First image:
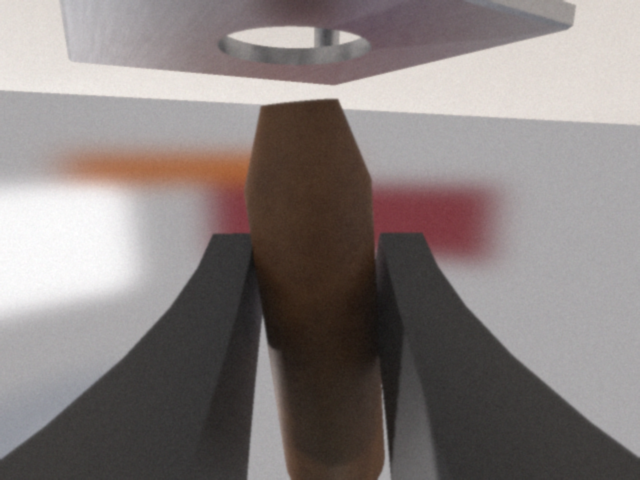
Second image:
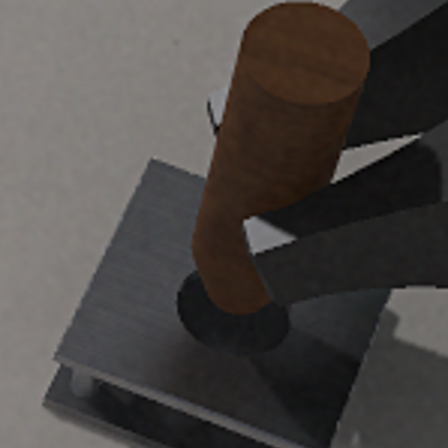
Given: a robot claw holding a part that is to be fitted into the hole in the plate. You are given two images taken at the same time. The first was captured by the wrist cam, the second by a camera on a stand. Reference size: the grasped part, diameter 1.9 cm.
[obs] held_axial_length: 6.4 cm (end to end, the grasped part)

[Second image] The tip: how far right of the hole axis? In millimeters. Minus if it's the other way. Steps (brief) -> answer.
Tip at (238, 287), hole at (234, 308)
Gap along the axis ≈ 6.6 mm
Pushed straight in, it lands at (230, 311)
Its miss has a component of 3.5 px left
Scale that way ≈ 5.87 px/mm
Offset = 3.5 / 5.87 = 0.6 mm
Final answer: -0.6
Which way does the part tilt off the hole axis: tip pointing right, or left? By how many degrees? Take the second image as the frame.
1° right
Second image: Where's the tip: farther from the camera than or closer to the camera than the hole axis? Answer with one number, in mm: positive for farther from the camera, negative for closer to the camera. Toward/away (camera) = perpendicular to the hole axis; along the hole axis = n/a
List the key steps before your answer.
The second image: tip at (238, 287), hole at (234, 308)
The first image: tip at (299, 102), hole at (295, 49)
Let g be the gap along the axis, d the offset away from the second image's camera, and s the offset to the right in the second image
s ≈ -0.6 mm
In the second image it looks 3.6 mm out along the axis: 0.64 g + 0.77 d = 3.6
In the first image it looks 6.7 mm out along the axis: 0.98 g - 0.09 d - 0.2 s = 6.7
Solving: g = 6.6 mm, d = -0.8 mm
Final answer: -0.8
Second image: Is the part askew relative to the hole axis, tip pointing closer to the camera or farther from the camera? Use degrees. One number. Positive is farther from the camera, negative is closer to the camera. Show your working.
Tip at (238, 287)
50 mm back along its center line: (289, 108)
If it were straight, that would be at (304, 85)
The difference has a component of 25.4 px closer to the camera
At about 4.75 px/mm, that's 25.4 / 4.75 = 5.3 mm
Its back end leans asin(5.3 / 50) = 6° that way, so its tip points farther from the camera
Final answer: 6
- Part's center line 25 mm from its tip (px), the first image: (316, 266)
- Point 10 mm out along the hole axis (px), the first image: (296, 127)
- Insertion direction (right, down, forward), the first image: [0.00, -0.97, -0.24]
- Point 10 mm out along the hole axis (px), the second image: (246, 272)
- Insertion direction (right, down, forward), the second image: [-0.09, 0.57, 0.82]
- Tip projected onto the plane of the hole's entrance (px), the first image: (298, 51)
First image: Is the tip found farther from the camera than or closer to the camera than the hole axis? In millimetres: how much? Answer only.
0.9 mm farther
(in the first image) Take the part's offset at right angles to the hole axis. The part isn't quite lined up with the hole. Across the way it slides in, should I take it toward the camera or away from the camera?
toward
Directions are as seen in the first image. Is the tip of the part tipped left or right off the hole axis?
Left
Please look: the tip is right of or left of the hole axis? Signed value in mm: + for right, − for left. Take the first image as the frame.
0.5
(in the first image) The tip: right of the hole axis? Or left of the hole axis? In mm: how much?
0.5 mm right
